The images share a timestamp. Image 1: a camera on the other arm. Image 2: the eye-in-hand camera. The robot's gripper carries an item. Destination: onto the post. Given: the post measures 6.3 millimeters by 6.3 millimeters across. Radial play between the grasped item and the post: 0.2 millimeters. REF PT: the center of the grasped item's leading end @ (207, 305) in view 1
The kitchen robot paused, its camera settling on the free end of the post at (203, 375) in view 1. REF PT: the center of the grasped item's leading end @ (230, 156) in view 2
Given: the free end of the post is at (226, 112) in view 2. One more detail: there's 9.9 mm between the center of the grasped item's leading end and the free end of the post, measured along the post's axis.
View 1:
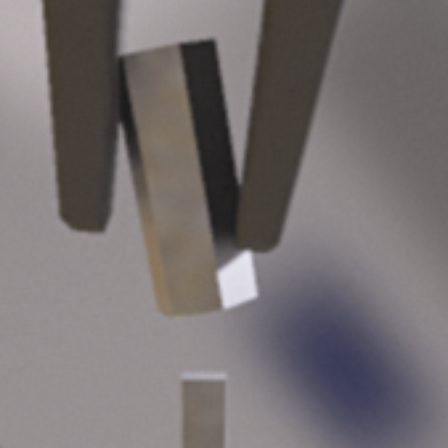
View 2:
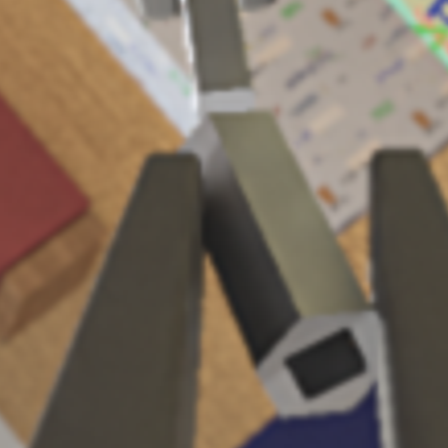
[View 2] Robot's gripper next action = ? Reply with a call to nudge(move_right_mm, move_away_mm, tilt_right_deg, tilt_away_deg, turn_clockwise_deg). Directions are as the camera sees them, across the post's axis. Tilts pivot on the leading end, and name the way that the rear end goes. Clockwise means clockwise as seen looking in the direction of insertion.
nudge(0.3, 2.6, -11, 5, 18)
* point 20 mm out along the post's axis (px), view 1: (203, 227)
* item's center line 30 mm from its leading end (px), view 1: (164, 67)
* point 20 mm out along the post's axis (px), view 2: (246, 242)
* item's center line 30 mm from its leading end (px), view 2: (320, 349)
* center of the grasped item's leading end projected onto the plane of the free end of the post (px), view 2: (221, 95)
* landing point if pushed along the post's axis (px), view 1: (207, 378)
